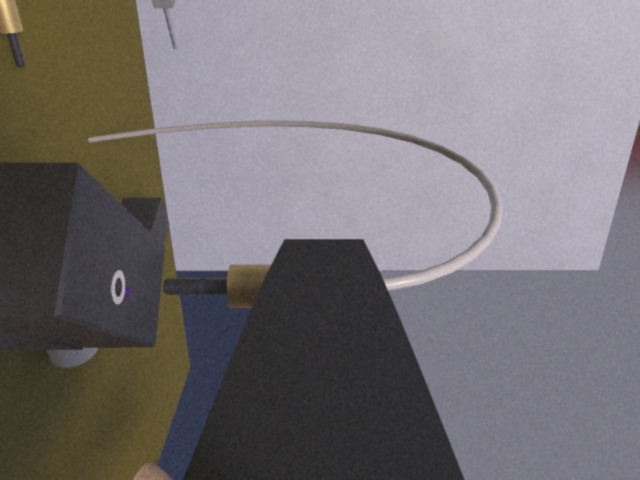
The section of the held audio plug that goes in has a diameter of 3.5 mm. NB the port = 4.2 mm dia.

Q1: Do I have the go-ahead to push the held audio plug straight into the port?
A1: Yes. It's lined up and straight, so guide it straight in.
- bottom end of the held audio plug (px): [164, 286]
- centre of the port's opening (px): [118, 287]
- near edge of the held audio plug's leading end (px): [162, 286]
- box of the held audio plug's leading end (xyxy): [162, 280, 166, 292]
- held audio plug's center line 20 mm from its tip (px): [259, 286]
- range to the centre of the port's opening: 11.9 cm
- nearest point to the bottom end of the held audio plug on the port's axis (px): [164, 287]
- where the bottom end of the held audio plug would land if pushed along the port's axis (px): [118, 286]
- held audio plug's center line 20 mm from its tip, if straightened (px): [259, 286]
